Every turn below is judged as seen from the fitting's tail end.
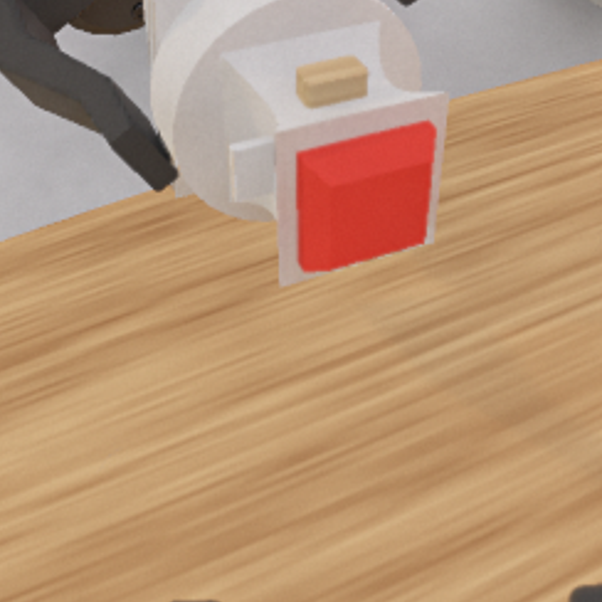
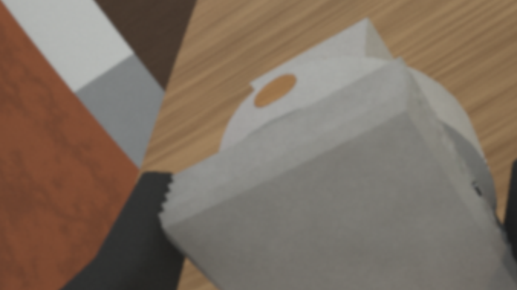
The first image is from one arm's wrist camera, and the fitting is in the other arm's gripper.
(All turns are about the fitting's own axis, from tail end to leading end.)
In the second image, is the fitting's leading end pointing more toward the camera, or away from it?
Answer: away
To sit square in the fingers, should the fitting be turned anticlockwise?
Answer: no
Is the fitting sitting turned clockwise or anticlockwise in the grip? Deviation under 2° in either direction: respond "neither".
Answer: anticlockwise
